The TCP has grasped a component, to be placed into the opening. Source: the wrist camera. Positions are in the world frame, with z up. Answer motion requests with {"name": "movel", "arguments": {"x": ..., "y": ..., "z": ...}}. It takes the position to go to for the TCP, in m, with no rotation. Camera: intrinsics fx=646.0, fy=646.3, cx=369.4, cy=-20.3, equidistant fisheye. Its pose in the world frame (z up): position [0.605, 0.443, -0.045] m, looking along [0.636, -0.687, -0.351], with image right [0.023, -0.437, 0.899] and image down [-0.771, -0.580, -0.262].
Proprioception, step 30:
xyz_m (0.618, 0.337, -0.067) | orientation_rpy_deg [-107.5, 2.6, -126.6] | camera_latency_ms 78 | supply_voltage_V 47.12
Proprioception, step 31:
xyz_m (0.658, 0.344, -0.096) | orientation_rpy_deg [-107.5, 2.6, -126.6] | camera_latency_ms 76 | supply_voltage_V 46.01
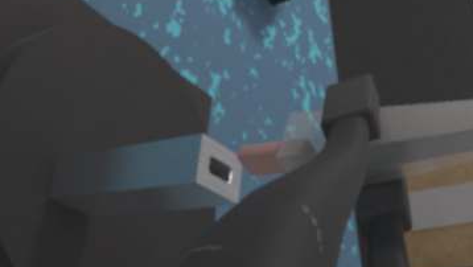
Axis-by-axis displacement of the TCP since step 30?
(0.040, 0.007, -0.029)

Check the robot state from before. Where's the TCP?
(0.658, 0.344, -0.096)

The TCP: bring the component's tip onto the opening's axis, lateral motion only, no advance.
{"name": "movel", "arguments": {"x": 0.659, "y": 0.340, "z": -0.096}}
